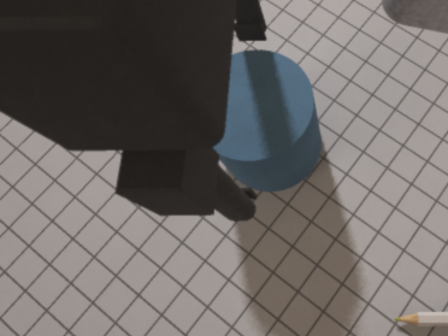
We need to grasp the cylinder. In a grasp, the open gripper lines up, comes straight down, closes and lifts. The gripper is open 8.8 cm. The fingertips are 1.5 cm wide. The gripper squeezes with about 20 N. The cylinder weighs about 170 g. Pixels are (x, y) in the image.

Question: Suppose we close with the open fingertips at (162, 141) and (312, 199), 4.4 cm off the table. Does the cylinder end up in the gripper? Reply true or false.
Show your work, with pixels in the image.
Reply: Way in: clear.
The fingers overlap it by 1.8 cm from their tips.
They only catch its edge, so the first finger pushes it aside.
Answer: false
